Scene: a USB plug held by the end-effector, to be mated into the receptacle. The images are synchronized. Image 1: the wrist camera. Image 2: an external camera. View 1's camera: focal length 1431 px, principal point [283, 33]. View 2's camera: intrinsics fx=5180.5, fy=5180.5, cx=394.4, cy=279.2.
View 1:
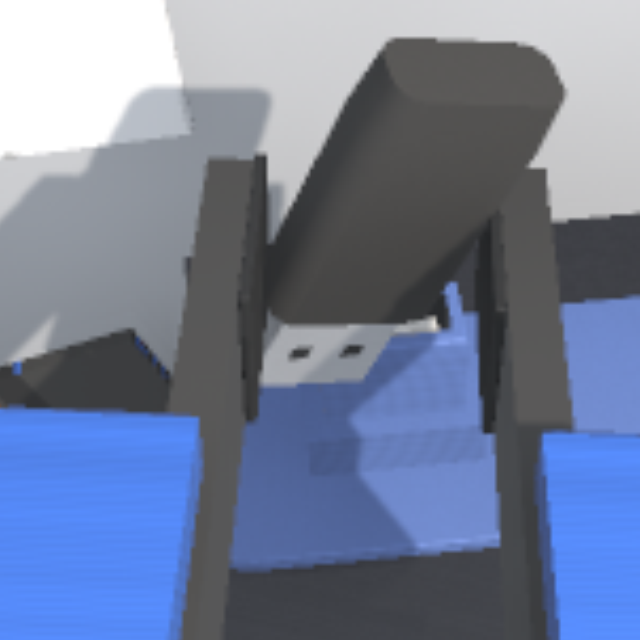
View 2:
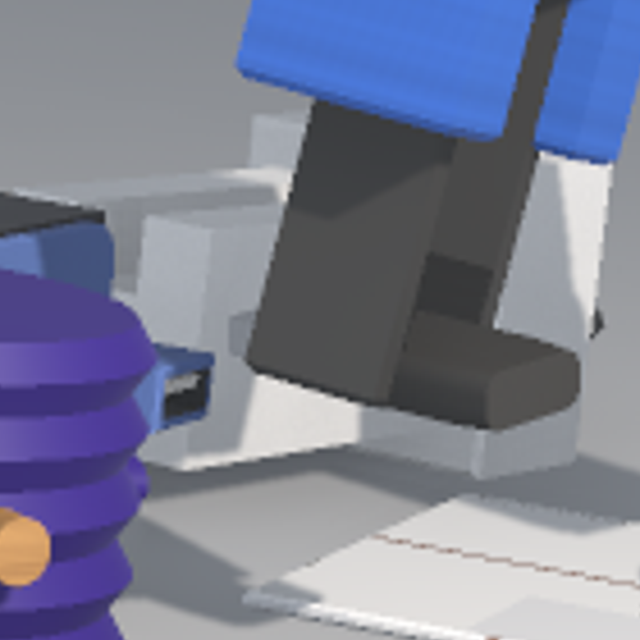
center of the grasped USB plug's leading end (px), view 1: [300, 364]
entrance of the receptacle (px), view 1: [388, 316]
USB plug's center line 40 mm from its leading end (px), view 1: [466, 87]
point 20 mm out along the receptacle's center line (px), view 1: [386, 190]
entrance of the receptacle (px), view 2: [185, 393]
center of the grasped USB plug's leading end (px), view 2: [264, 324]
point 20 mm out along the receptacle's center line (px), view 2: [348, 424]
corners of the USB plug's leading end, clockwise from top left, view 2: [226, 316], [300, 294], [301, 332], [227, 355]
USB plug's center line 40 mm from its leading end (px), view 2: [522, 387]
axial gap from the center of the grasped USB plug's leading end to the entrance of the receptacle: 4.7 mm
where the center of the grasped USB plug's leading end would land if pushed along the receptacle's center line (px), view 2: [227, 317]
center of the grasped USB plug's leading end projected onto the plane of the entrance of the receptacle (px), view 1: [302, 391]
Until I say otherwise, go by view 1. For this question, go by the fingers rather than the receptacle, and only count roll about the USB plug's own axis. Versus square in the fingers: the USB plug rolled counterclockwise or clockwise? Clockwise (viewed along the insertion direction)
counterclockwise
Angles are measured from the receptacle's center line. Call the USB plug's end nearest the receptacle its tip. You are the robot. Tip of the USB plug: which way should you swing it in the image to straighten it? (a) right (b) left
a
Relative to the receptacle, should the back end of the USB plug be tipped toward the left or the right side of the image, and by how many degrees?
Toward the left side, 22 degrees
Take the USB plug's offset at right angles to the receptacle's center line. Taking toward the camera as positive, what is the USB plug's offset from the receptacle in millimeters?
8.3 mm
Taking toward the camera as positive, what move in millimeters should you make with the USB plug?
-8.3 mm
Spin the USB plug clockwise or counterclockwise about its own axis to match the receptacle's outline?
clockwise
